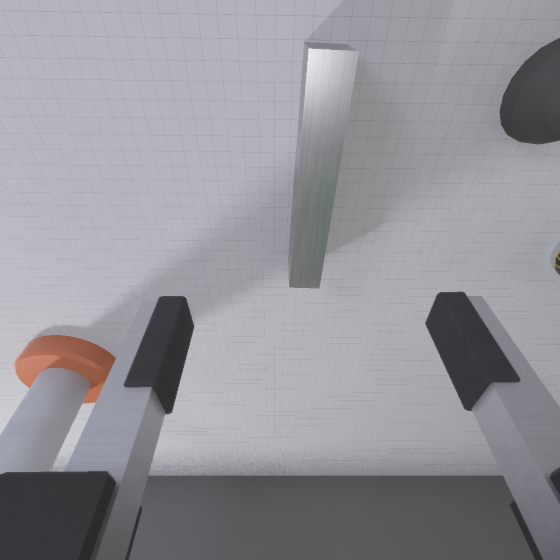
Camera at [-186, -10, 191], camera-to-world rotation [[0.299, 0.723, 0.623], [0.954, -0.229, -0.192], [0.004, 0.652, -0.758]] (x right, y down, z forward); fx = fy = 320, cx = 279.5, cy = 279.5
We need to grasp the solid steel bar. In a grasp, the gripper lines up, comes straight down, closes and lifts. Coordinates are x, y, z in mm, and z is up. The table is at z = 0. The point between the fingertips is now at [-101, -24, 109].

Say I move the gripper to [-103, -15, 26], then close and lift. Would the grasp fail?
No.
